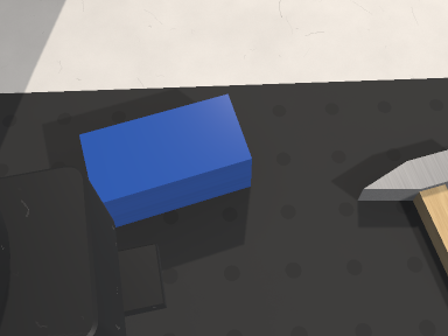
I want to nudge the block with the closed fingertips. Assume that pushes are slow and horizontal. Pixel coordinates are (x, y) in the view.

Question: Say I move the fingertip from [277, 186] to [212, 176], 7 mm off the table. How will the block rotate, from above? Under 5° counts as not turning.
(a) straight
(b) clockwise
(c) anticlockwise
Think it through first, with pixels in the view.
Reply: In the view, it goes mostly left.
The center of mass is at [168, 161]. Projected to the push's height, it's at [171, 170].
The push's line passes through the center of mass.
Pushing left, through the center of mass, slides it with almost no turn.
Answer: a
